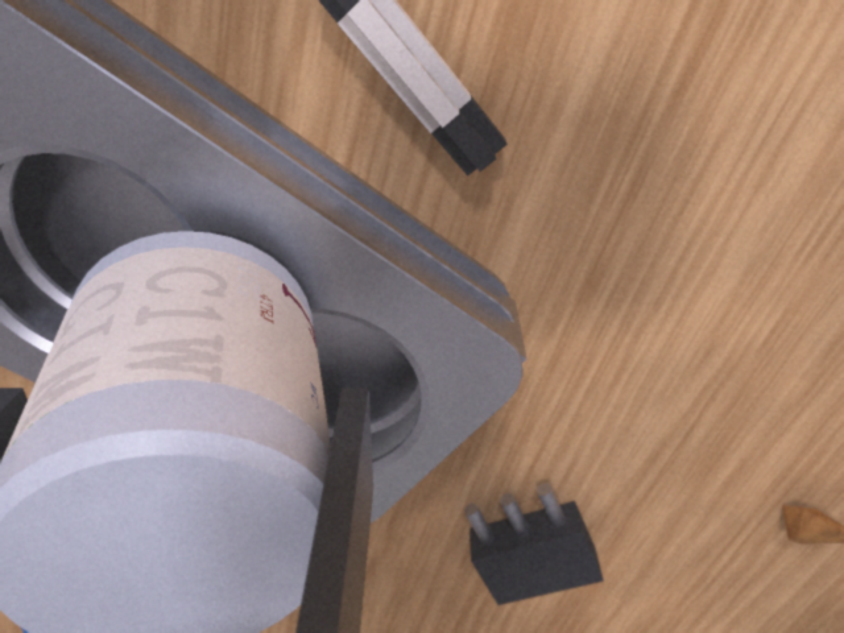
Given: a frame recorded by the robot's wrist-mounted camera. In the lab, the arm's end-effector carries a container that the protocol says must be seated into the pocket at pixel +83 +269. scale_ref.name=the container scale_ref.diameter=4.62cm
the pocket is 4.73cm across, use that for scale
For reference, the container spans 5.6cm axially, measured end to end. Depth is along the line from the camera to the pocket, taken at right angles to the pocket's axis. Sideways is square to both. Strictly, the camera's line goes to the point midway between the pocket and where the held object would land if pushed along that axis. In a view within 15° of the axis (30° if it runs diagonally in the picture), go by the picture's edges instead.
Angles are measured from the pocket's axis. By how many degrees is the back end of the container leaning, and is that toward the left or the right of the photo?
11.5°, toward the right.

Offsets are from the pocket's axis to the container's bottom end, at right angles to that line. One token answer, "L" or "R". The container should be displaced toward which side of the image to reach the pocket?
L

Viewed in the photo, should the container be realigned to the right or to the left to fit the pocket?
Left
